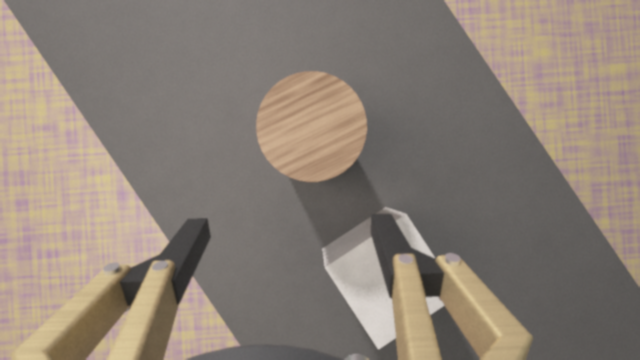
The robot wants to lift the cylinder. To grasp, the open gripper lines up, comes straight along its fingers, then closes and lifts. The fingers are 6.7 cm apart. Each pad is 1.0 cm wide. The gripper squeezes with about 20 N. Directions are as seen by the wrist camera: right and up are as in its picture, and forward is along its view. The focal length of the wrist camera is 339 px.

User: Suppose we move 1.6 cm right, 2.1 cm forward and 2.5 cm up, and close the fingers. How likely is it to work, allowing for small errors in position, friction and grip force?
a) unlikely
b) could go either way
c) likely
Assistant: b
